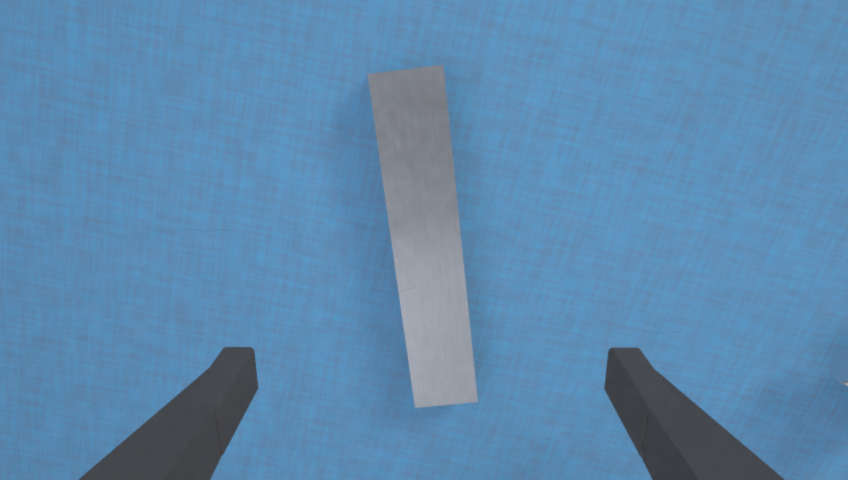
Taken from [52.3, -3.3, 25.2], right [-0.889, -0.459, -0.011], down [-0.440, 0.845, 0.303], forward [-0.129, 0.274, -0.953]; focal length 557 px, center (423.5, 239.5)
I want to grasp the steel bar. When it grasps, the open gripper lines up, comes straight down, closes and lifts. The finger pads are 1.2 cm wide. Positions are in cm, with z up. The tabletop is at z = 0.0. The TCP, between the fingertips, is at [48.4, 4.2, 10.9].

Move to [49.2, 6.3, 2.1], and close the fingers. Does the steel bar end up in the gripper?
No.

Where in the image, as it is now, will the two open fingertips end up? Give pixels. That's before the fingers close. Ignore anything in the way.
[280, 295] and [505, 295]

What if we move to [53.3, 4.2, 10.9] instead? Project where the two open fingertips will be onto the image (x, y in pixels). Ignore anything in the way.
[94, 296] and [456, 296]

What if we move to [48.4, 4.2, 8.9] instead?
[275, 335] and [586, 336]

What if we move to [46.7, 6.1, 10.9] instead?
[284, 441] and [618, 442]

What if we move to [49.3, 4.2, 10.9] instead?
[226, 355] and [577, 355]

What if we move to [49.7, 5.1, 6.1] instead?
[253, 304] and [522, 304]

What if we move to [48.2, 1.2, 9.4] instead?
[314, 265] and [650, 265]

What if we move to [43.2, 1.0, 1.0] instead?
[453, 247] and [674, 247]

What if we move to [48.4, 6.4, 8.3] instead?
[255, 378] and [548, 378]
